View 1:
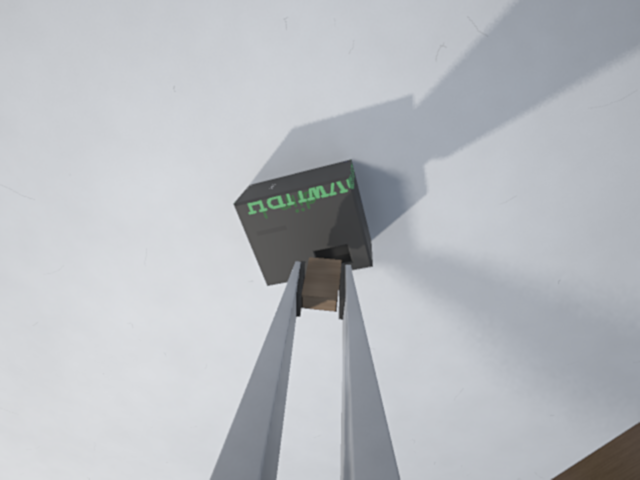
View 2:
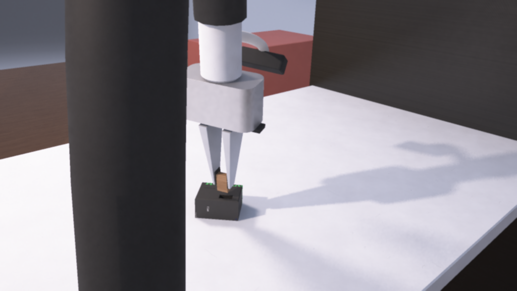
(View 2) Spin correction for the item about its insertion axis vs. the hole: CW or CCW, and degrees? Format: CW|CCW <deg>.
CCW 18.7
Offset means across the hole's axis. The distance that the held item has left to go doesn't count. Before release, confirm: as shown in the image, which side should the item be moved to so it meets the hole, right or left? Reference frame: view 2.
Right
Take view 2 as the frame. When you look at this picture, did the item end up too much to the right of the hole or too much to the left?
left
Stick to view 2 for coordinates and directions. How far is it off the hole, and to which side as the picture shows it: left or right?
3.1 mm to the left
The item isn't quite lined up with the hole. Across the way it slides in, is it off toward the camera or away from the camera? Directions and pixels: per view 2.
away
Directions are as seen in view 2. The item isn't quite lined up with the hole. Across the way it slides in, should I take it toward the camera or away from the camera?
toward
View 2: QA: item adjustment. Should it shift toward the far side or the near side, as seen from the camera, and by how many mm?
Near side, 1.9 mm
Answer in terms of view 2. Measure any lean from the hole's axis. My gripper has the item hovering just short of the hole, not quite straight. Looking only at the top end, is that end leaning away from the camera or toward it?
Toward the camera.
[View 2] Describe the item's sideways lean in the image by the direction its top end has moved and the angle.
Left, 3.8°
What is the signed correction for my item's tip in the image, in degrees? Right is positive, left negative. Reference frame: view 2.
-3.8°
